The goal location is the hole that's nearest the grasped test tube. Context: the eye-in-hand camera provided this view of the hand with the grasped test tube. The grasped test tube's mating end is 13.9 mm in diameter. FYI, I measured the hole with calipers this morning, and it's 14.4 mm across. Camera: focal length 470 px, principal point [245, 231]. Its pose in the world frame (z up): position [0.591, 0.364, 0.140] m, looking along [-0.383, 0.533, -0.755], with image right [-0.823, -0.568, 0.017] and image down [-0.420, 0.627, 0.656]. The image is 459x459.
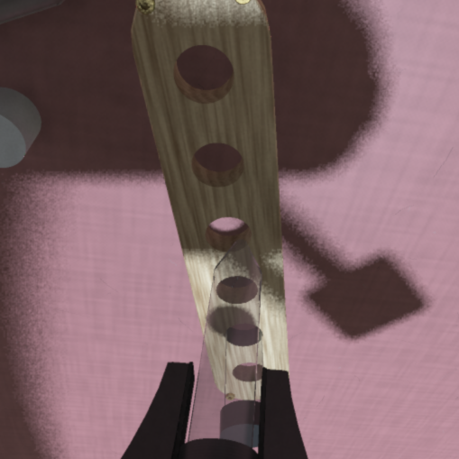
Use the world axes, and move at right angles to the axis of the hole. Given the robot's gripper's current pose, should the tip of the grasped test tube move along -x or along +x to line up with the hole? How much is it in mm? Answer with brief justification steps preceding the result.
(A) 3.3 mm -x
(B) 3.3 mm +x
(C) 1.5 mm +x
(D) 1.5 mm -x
Move right ≈ -3.9 mm, along [-0.83, -0.56, 0.00]
Move to the far side ≈ -0.2 mm, along [-0.56, 0.83, 0.00]
x: -3.9 × -0.83 + -0.2 × -0.56 = 3.3 mm
Answer: B

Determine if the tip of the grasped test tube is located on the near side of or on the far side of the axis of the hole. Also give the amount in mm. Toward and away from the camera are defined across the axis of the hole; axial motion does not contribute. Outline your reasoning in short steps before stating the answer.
Leading end at [241, 243], hole at [228, 235]
Gap along the axis ≈ 3.4 mm
Pushed straight in, it lands at [241, 235]
Its miss has a component of 0.6 px to the far side
Scale that way ≈ 2.42 px/mm
Offset = 0.6 / 2.42 = 0.2 mm
Answer: Far side, 0.2 mm

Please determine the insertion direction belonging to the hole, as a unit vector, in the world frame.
[0.00, 0.00, -1.00]

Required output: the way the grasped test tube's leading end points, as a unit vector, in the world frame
[-0.04, -0.09, -1.00]

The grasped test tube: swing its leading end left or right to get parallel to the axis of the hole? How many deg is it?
Left, 5°

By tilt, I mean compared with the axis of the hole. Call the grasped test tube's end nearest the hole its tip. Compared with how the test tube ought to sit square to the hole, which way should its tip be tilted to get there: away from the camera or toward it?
Away from the camera

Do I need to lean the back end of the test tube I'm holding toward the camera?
Yes.

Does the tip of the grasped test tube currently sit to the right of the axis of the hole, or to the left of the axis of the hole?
Right

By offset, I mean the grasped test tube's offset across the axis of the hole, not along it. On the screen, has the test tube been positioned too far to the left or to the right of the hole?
It has been positioned too far to the right.

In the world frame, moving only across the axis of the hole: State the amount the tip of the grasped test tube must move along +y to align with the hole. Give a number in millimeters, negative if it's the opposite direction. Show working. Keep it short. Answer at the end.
Move right ≈ -3.9 mm, along [-0.83, -0.56, 0.00]
Move to the far side ≈ -0.2 mm, along [-0.56, 0.83, 0.00]
y: -3.9 × -0.56 + -0.2 × 0.83 = 2.0 mm
Answer: 2.0

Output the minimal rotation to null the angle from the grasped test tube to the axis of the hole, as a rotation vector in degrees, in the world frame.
[5, -2, 0]
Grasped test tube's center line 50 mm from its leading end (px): [224, 399]
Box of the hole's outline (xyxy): [205, 217, 251, 252]
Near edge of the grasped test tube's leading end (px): [241, 239]
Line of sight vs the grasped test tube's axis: 46°
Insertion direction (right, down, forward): [-0.02, -0.66, 0.75]
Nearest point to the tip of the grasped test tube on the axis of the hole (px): [228, 242]
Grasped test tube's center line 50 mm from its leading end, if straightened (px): [243, 394]
